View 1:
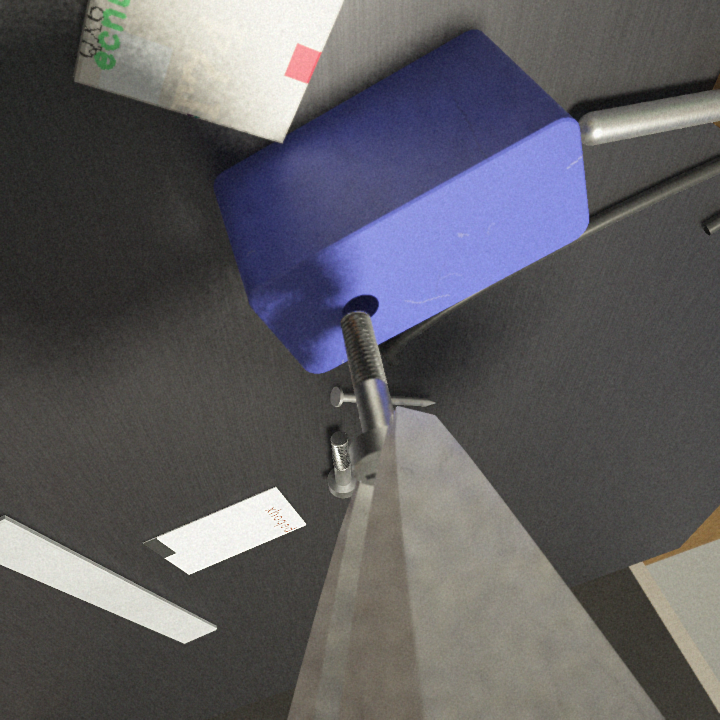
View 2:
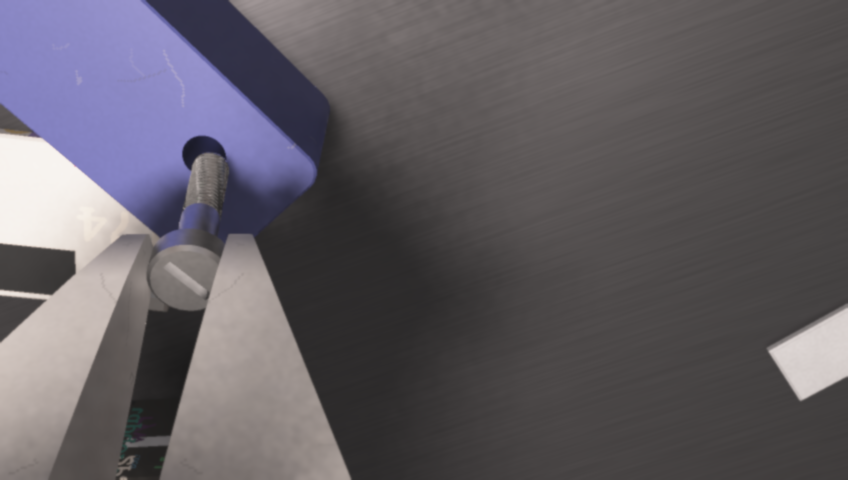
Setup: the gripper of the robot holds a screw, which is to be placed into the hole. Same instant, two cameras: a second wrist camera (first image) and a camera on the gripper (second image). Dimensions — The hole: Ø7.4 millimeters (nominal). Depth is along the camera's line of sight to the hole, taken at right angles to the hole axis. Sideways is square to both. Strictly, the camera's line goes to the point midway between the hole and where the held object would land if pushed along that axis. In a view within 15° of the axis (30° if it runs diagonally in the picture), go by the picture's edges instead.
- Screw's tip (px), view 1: [355, 321]
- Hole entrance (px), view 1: [360, 308]
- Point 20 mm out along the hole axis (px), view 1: [398, 389]
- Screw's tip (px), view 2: [211, 167]
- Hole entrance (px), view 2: [204, 156]
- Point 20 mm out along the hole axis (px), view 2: [178, 205]
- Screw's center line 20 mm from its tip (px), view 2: [197, 233]
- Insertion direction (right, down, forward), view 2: [-0.03, -0.44, 0.90]
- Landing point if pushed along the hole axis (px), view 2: [213, 163]
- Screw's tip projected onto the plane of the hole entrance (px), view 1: [352, 314]

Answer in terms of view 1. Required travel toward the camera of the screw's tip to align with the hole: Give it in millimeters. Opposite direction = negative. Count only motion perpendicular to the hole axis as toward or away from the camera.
+0.4

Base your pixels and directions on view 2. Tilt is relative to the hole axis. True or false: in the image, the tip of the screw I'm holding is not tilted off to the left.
False

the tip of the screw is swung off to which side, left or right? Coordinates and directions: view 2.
left

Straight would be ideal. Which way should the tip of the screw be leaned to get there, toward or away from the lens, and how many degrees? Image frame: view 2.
Away from the lens, 5°

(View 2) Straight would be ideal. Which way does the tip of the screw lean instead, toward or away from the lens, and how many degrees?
Toward the lens, 5°
